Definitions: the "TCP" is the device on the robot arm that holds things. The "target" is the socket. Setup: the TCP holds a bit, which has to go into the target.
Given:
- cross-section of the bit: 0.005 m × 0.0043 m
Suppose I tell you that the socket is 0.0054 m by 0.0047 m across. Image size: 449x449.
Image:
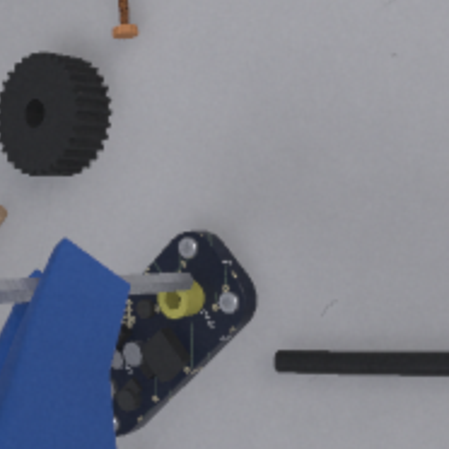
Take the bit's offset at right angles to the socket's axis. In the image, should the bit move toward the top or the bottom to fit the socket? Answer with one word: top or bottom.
bottom

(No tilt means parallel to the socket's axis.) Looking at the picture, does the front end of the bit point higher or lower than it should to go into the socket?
lower

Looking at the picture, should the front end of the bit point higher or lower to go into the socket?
higher

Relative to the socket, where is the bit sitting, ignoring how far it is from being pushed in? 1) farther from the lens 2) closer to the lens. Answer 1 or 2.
2

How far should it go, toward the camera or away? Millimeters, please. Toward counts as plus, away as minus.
-5.4 mm

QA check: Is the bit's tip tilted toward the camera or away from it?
The tip is tilted 6° away from the camera.

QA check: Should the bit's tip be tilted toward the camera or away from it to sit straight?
The tip should be tilted 6° toward the camera.

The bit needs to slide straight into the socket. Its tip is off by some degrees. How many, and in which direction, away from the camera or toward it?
6 degrees, away from the camera.
